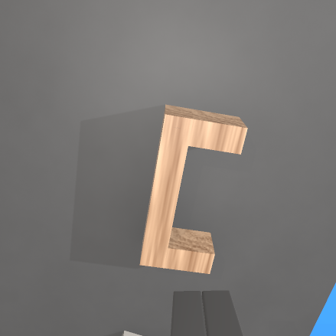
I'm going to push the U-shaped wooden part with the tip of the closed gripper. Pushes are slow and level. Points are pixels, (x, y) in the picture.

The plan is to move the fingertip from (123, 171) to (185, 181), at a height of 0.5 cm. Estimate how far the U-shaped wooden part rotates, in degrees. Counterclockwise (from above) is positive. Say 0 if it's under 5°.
-13
